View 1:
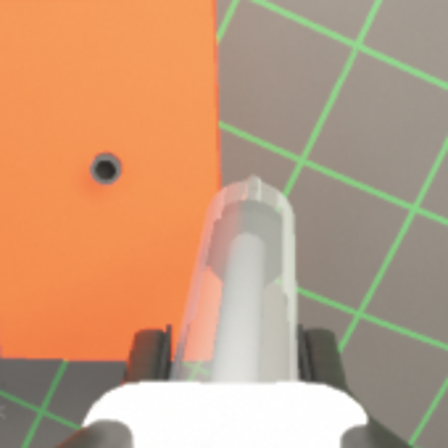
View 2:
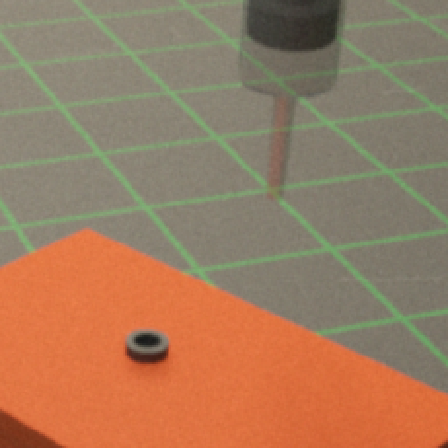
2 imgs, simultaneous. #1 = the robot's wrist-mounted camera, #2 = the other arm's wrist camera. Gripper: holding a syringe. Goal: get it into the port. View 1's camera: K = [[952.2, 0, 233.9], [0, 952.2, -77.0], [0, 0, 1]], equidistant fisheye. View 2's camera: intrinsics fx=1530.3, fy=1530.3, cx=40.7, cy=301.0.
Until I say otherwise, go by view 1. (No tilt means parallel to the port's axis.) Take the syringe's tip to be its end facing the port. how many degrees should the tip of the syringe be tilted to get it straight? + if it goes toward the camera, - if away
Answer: -4°
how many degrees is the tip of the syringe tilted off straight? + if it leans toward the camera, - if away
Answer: +4°
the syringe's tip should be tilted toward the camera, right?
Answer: no
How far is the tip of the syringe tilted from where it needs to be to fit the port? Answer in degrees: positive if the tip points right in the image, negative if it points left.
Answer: +2°
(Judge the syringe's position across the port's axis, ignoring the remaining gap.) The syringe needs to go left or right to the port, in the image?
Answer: Left
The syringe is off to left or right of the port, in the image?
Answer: Right
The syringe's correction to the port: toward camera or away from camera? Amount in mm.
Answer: Away from camera, 9.0 mm.
